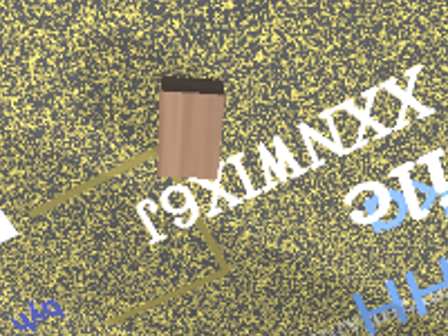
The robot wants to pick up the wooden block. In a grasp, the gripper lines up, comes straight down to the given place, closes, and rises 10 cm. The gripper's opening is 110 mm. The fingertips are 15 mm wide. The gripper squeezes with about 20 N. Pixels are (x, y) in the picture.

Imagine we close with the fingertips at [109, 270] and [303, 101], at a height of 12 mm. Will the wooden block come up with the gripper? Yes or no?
No
